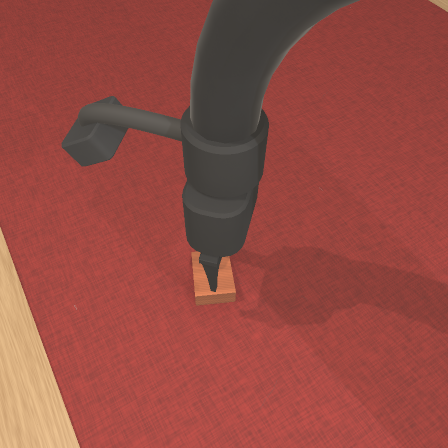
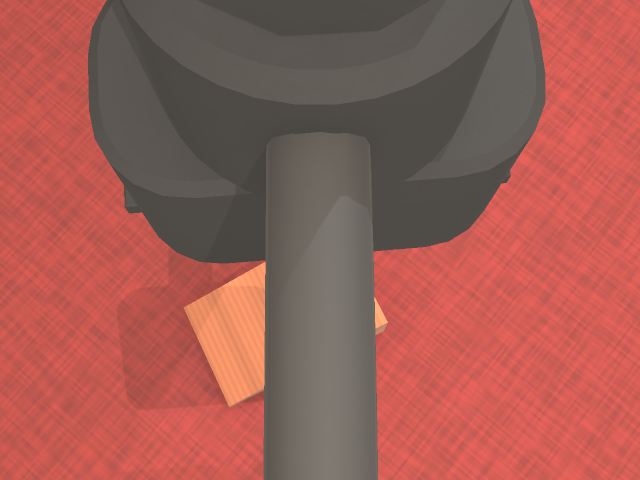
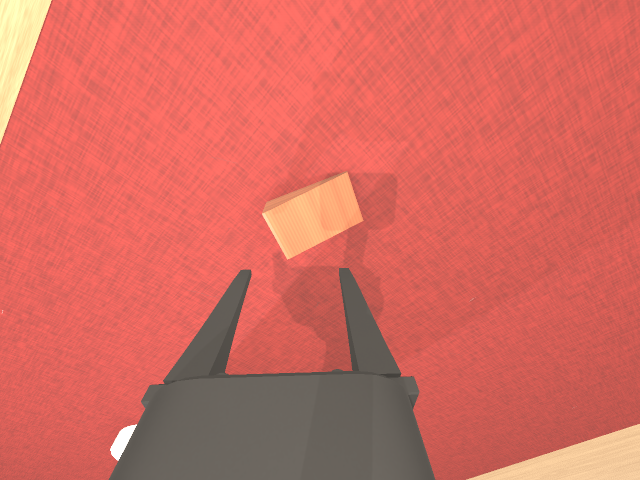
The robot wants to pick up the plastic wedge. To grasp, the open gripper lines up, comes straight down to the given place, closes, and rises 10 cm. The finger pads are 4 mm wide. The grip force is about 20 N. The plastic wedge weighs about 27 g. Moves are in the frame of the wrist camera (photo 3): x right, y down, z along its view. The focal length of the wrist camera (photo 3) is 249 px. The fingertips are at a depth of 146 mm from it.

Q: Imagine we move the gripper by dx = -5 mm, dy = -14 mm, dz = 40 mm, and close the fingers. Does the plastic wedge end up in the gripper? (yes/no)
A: no

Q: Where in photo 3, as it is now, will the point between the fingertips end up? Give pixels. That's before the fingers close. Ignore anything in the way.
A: [294, 245]

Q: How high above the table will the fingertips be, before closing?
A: 14 mm
